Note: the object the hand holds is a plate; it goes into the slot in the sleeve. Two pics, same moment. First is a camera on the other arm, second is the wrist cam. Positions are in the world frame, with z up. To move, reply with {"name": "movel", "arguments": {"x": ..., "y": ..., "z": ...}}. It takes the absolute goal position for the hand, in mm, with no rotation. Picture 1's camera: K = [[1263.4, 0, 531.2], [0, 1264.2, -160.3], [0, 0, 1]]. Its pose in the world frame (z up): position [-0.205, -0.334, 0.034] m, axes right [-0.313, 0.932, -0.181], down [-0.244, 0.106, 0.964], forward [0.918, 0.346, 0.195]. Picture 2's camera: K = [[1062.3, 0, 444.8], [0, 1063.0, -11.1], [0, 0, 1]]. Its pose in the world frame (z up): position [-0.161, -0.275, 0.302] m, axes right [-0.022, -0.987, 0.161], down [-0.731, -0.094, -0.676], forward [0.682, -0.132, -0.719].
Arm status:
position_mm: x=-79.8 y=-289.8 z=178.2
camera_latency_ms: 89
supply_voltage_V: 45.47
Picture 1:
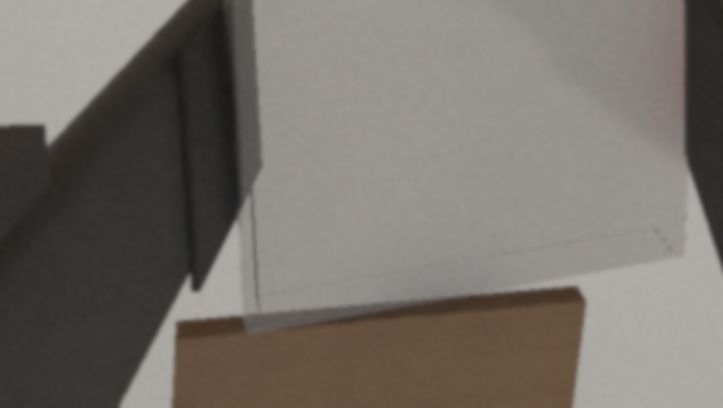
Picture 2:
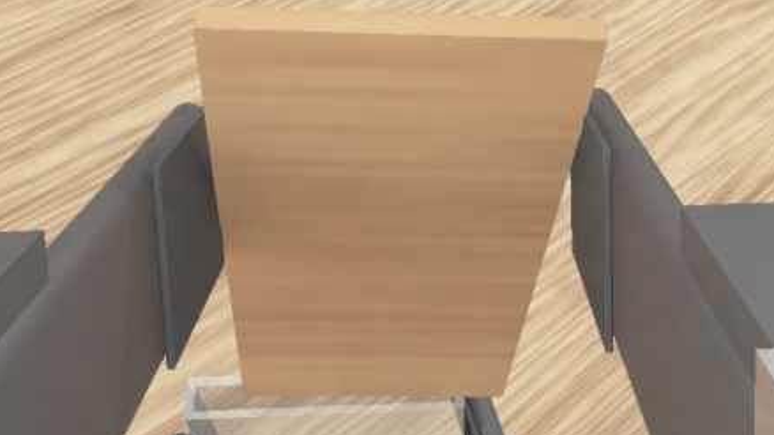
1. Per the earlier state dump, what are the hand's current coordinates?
x=-79.8 y=-289.8 z=178.2
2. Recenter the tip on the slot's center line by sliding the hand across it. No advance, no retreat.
{"name": "movel", "arguments": {"x": -79.4, "y": -280.7, "z": 176.5}}
